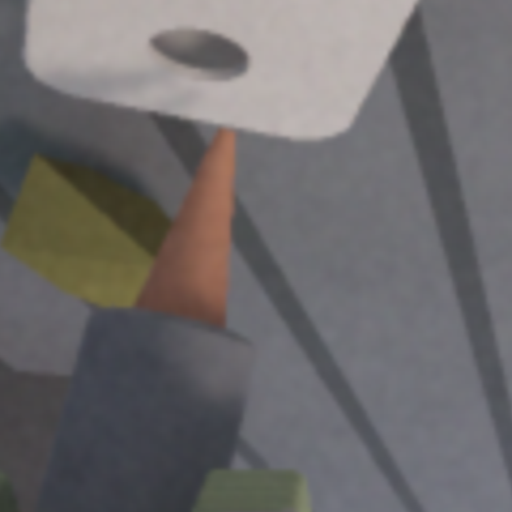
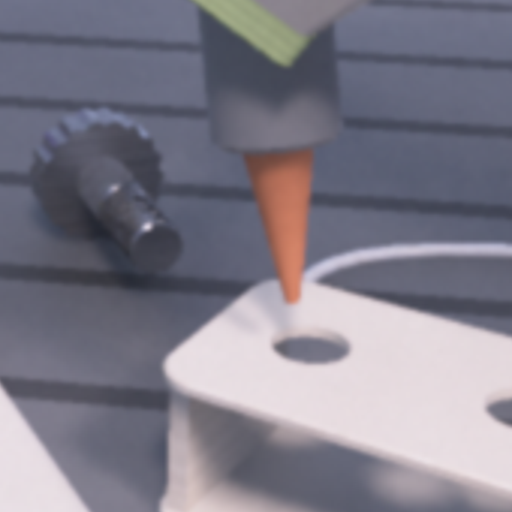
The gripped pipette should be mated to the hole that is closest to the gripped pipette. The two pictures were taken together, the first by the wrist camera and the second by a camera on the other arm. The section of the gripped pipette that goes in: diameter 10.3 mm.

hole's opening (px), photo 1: (199, 56)
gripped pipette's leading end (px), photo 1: (226, 131)
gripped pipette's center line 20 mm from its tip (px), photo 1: (183, 300)
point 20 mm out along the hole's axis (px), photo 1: (178, 214)
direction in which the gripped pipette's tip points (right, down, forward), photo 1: [0.17, -0.96, 0.23]
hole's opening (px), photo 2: (310, 345)
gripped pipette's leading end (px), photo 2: (292, 301)
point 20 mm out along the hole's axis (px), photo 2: (317, 216)
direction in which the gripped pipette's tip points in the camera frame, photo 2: [0.11, 0.98, 0.13]
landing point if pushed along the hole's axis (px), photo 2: (290, 354)
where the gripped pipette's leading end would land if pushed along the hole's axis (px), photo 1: (234, 68)
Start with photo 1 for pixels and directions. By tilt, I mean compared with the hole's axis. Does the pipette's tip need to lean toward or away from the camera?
It needs to lean away from the camera.
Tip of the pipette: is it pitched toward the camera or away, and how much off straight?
Toward, 11°
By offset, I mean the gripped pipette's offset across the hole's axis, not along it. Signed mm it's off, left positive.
-4.0 mm
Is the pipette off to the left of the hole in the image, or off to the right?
It's off to the right.
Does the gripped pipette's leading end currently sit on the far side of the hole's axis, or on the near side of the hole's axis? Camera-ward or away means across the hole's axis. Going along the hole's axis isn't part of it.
far side
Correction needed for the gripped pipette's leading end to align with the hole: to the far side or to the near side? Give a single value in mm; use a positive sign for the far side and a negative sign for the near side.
-1.6
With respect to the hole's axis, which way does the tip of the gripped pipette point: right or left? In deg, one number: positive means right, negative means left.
7
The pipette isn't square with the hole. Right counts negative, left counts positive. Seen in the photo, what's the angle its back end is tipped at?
7°
